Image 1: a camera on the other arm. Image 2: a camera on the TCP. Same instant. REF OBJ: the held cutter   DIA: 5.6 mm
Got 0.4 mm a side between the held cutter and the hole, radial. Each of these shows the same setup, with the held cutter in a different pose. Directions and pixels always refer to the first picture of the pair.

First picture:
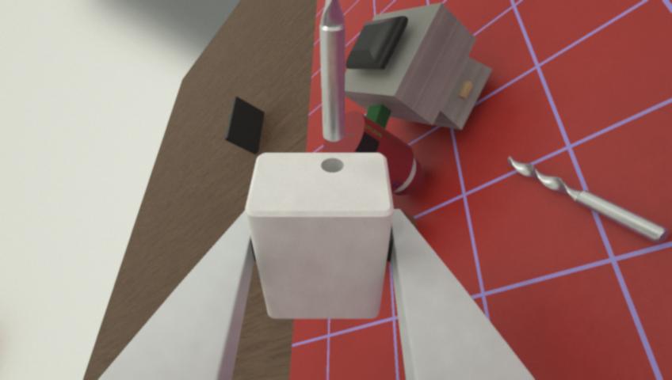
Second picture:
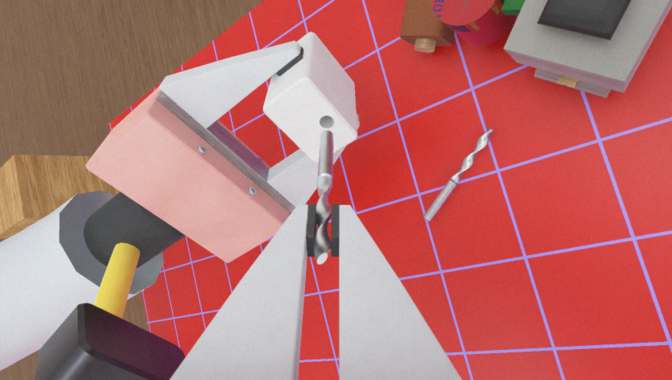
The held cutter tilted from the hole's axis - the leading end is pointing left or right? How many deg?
0°

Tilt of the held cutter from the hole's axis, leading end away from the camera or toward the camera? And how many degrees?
0°
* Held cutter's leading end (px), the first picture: (333, 136)
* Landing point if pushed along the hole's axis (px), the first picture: (333, 165)

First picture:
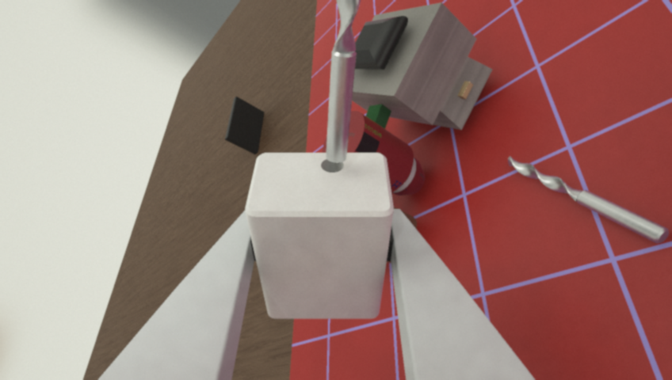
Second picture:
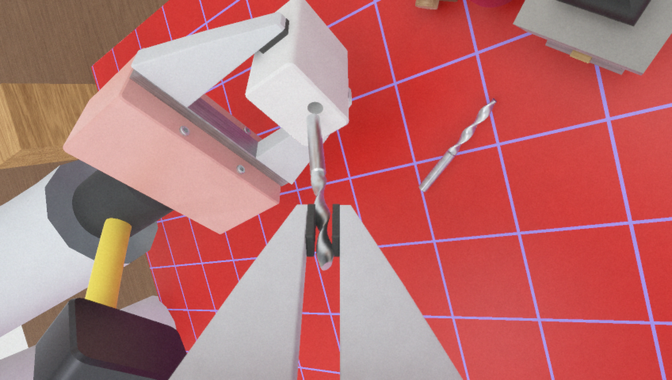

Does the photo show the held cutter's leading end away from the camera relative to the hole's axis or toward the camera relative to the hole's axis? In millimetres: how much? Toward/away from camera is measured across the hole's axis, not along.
1.8 mm toward

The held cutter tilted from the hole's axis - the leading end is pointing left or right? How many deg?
4° left

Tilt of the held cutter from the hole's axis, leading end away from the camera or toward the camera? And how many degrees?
5° toward
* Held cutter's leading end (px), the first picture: (336, 158)
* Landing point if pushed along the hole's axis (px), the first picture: (336, 169)

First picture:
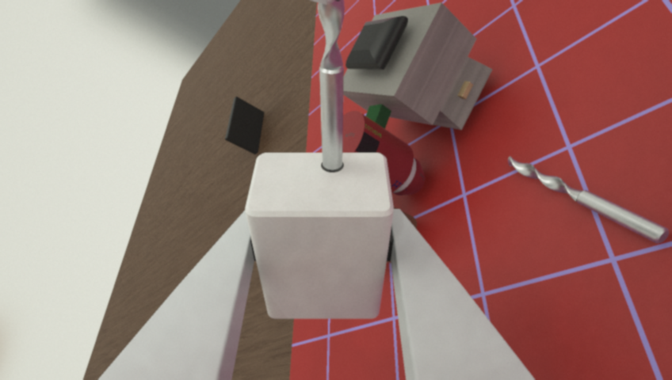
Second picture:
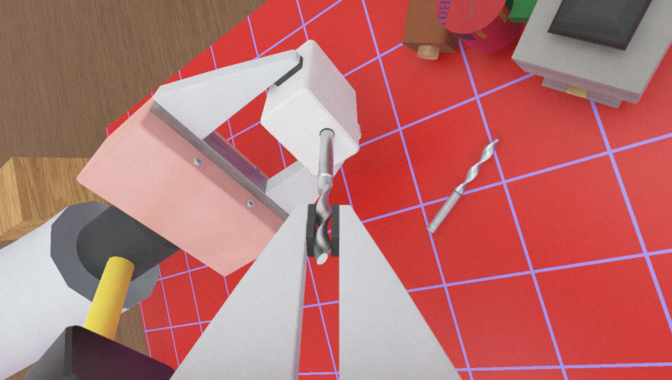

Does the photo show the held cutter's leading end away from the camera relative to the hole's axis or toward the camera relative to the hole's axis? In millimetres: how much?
0.0 mm

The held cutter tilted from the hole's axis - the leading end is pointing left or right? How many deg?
0°

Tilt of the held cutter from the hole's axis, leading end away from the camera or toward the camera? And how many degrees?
0°
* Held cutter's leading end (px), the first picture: (332, 164)
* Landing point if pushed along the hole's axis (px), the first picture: (332, 165)

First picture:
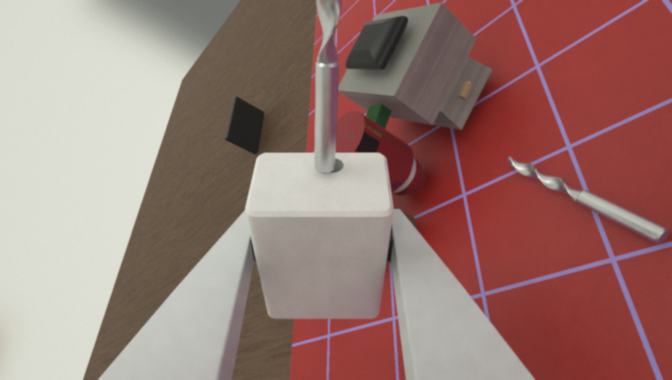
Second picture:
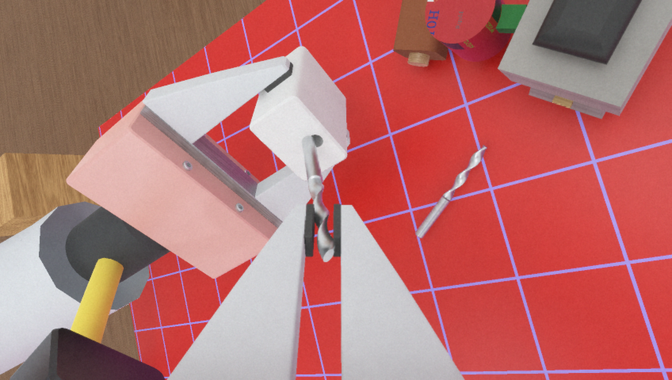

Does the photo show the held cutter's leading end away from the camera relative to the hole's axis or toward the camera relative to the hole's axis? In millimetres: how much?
2.2 mm toward

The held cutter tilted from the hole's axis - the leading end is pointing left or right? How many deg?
3° left

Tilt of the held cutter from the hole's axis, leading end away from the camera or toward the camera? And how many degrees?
9° toward
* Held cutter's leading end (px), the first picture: (324, 168)
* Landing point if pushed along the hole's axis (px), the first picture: (324, 170)
